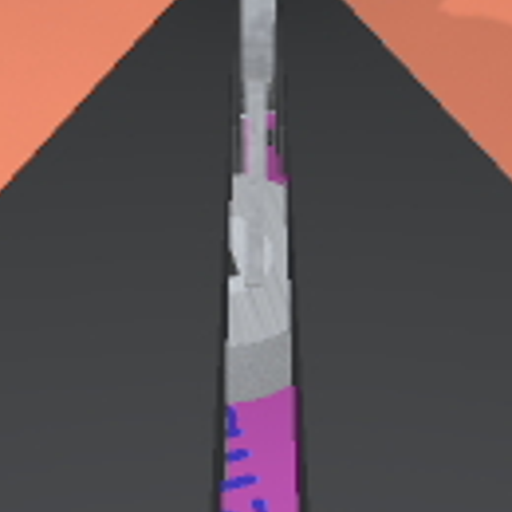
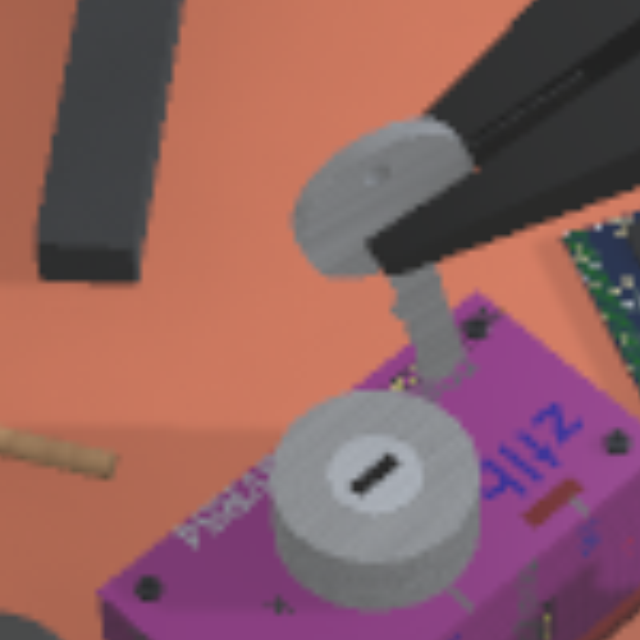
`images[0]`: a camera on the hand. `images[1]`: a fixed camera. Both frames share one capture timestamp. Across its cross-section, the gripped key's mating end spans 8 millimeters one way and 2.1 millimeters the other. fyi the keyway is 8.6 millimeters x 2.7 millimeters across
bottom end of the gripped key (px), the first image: (253, 281)
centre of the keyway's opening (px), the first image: (222, 254)
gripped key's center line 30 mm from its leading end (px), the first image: (256, 78)
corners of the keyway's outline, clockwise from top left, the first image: (205, 233), (223, 229), (240, 275), (220, 279)
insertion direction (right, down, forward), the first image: [0.03, 0.75, 0.67]
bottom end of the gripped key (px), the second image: (441, 372)
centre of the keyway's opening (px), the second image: (374, 474)
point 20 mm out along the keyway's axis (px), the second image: (372, 395)
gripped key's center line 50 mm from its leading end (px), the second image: (377, 181)
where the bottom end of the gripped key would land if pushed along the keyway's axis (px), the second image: (441, 416)
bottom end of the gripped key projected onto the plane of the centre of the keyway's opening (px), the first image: (254, 335)
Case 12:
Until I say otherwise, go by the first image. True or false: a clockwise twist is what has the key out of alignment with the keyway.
True
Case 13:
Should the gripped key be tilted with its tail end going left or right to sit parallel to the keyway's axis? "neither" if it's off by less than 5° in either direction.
neither
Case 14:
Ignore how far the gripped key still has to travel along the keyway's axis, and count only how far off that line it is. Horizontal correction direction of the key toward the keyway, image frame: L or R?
L
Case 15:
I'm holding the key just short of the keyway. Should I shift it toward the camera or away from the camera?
I should shift it away from the camera.
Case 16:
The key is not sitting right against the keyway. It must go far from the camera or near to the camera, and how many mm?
Far from the camera, by 13.6 mm.
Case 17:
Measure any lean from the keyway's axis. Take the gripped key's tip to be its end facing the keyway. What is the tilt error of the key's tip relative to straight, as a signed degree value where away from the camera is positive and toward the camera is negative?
-10°
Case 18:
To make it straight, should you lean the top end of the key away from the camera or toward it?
toward
